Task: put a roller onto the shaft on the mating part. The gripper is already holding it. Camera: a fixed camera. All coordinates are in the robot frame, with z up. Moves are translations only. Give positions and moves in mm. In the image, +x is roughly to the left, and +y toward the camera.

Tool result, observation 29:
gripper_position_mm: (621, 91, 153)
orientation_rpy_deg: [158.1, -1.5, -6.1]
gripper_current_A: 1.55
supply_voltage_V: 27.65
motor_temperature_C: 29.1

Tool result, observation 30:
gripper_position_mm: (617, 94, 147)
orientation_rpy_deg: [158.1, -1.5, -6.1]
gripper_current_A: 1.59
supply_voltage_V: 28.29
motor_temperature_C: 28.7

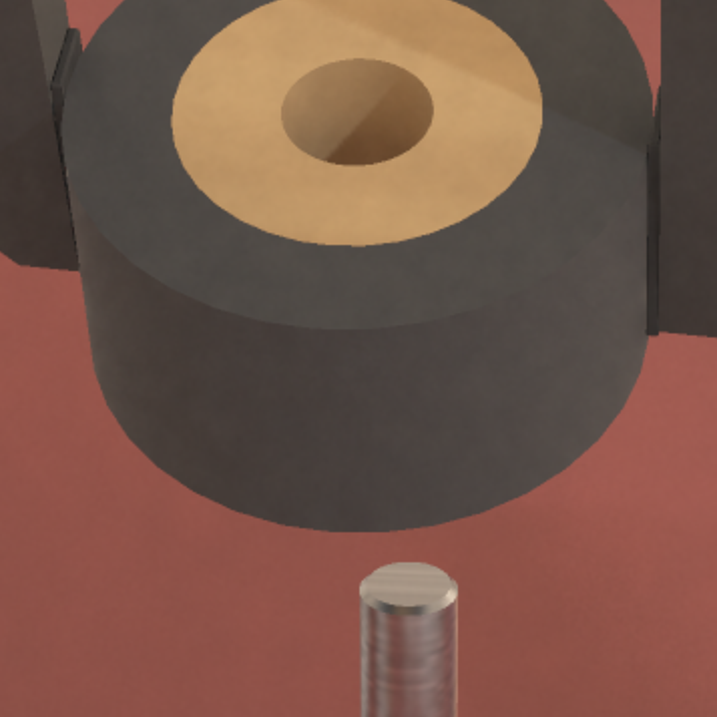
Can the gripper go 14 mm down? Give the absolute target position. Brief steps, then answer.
Now at (617, 94, 147)
Move by (0, 0, -14)
x: 617 + 0 = 617
y: 94 + 0 = 94
z: 147 - 14 = 133
Answer: (617, 94, 133)
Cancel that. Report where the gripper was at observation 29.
(621, 91, 153)
